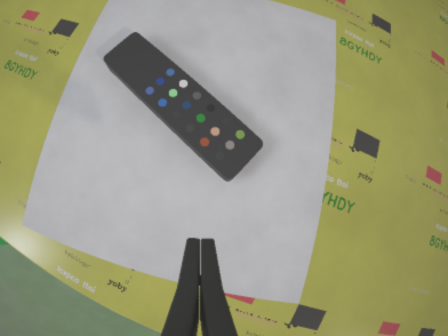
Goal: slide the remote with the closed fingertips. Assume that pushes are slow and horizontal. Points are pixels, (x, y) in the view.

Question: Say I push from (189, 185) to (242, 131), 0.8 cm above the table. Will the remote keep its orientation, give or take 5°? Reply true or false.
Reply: false
